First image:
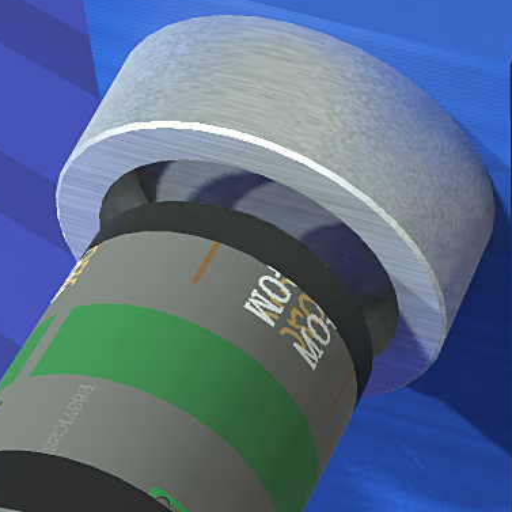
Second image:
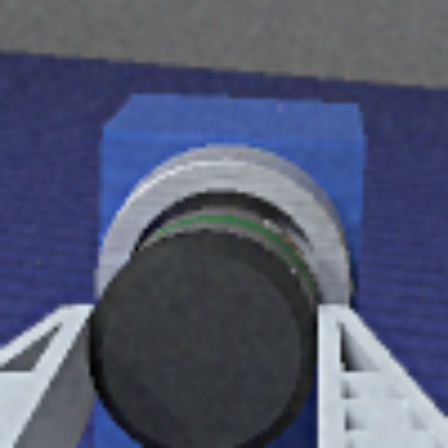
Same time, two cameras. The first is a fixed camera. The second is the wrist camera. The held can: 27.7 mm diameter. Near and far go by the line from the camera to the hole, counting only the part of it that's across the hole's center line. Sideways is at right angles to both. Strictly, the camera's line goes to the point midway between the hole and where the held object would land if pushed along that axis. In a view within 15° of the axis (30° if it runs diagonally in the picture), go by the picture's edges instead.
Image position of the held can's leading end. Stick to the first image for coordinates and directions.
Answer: x=236, y=302
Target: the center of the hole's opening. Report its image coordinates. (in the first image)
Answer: x=248, y=270
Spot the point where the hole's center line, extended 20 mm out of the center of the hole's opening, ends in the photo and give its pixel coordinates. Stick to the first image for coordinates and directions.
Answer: x=159, y=444
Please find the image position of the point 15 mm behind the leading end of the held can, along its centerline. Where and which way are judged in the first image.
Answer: x=168, y=420
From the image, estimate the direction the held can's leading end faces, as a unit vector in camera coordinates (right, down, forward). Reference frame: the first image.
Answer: [0.28, -0.63, 0.72]
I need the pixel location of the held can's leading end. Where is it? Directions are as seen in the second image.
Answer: x=222, y=298
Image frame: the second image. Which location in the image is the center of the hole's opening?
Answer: x=223, y=285
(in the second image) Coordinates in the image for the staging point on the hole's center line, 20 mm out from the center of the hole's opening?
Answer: x=214, y=325
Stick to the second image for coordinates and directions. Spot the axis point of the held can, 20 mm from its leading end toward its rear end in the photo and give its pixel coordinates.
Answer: x=213, y=322
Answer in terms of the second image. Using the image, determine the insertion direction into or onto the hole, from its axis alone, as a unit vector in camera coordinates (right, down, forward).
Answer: [0.00, -0.16, 0.99]
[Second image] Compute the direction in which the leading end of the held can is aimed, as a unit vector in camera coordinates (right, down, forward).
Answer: [0.00, -0.05, 1.00]
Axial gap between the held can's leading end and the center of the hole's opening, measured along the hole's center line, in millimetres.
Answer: 3.0 mm
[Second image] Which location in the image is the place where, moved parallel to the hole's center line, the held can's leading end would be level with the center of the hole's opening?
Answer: x=223, y=292
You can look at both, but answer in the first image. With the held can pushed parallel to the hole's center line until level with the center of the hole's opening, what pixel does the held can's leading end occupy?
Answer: x=249, y=277
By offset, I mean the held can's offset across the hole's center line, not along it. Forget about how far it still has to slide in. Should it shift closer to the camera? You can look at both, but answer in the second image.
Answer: Yes
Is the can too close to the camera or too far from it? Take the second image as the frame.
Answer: Too far
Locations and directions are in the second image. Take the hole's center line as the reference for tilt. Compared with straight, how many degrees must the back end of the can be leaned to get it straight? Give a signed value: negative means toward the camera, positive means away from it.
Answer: +7°
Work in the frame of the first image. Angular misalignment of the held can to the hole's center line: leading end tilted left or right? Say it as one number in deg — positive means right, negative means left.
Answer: 2
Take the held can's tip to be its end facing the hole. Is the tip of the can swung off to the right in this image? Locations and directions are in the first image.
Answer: Yes.
